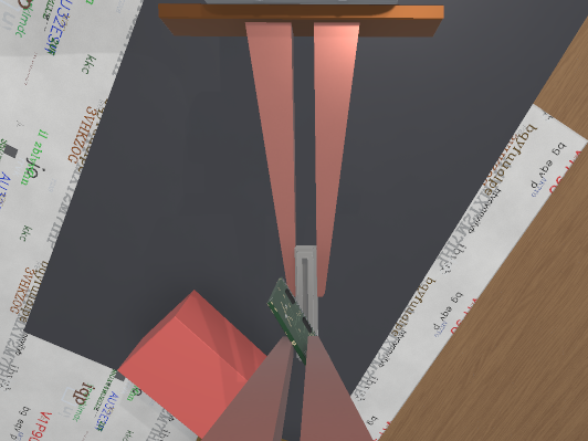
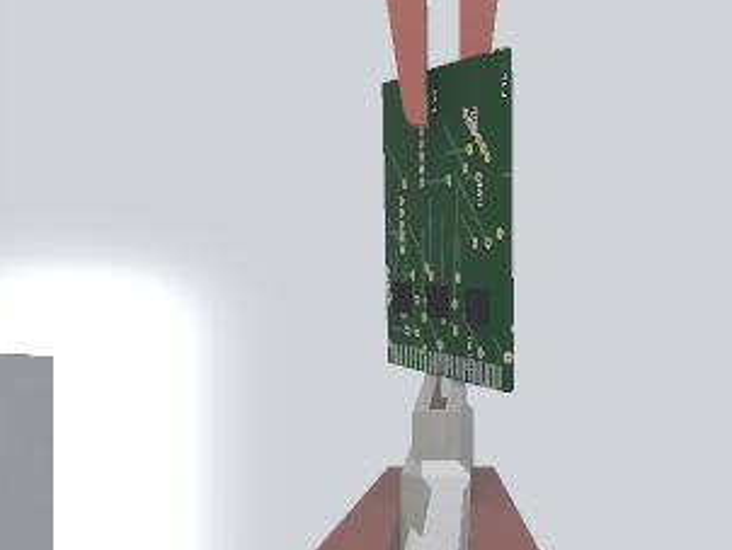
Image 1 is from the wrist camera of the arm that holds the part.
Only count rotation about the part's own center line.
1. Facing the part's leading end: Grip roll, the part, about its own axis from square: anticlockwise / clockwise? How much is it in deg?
clockwise, 29 degrees

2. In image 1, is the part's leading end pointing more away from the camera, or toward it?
away

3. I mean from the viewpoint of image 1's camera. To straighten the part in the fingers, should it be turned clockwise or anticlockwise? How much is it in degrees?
clockwise, 29 degrees
